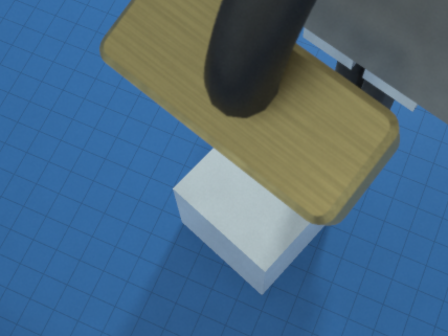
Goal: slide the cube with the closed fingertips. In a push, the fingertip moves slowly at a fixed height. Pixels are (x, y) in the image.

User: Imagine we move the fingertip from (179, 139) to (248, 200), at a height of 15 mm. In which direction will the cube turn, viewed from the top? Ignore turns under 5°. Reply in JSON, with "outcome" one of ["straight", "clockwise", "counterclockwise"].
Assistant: {"outcome": "straight"}
